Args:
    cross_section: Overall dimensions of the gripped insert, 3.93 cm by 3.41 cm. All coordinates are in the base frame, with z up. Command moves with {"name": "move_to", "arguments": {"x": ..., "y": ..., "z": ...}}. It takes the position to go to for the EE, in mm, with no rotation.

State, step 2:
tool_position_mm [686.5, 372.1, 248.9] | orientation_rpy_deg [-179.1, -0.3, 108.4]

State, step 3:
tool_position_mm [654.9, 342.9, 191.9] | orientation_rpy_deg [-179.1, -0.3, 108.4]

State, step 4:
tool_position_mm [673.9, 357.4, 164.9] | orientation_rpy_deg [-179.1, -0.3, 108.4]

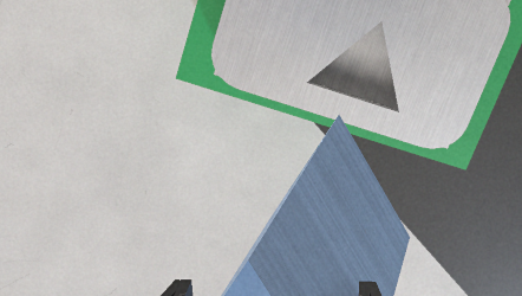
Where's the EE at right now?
[673.9, 357.4, 164.9]

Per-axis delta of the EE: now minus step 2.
[-12.6, -14.7, -84.0]
